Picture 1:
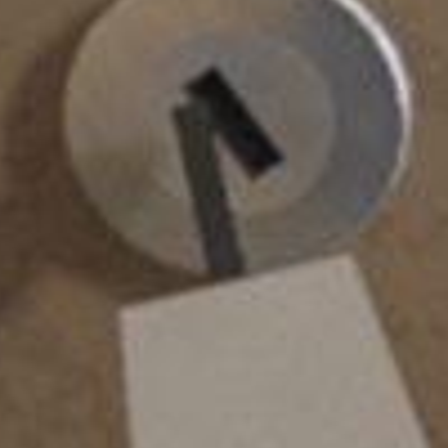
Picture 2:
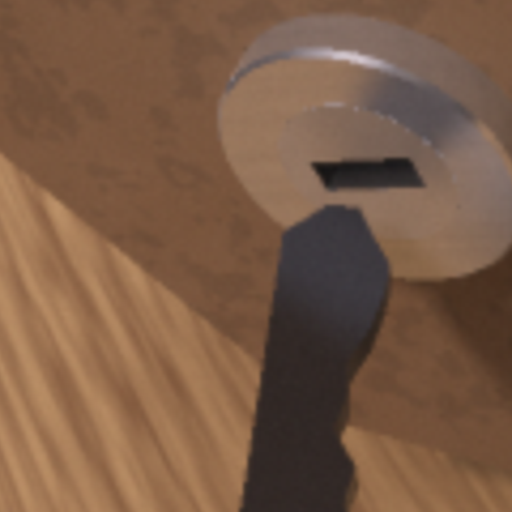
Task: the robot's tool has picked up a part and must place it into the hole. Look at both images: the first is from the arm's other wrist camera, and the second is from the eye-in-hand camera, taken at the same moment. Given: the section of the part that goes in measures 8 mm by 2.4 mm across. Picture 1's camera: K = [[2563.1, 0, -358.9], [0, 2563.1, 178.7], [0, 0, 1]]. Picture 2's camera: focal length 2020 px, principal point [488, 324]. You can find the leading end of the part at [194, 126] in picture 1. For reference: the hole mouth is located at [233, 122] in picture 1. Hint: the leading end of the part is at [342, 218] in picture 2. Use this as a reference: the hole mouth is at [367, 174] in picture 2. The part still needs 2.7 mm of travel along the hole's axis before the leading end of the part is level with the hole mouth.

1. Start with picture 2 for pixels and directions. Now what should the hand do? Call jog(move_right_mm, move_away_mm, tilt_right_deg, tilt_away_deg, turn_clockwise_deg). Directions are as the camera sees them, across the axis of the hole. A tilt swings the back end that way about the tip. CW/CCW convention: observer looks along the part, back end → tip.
jog(0.2, -2.6, -13, 14, -23)
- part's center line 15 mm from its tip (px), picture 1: [223, 249]
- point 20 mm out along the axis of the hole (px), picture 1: [211, 221]
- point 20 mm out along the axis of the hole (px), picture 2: [263, 386]
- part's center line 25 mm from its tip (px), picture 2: [310, 475]
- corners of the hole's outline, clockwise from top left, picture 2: [309, 162], [409, 157], [426, 186], [327, 190]
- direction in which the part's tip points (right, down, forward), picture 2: [0.03, -0.70, 0.71]
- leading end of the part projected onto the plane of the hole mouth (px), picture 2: [355, 191]
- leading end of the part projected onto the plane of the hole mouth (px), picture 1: [197, 115]

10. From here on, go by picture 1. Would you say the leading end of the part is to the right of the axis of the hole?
no

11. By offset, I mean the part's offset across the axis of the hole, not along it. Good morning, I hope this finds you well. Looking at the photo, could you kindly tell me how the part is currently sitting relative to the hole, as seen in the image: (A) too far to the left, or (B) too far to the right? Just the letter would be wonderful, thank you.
A
